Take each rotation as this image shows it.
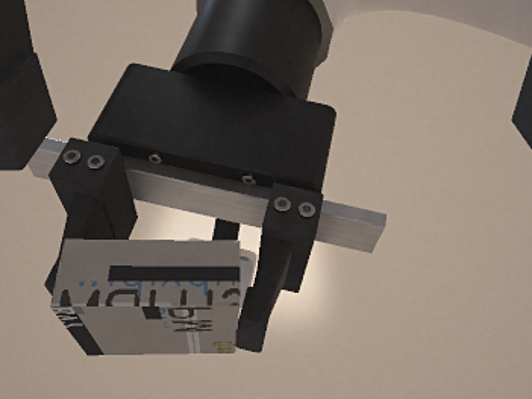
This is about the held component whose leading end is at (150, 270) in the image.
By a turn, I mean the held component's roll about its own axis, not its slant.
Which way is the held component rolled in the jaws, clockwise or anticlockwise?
Anticlockwise
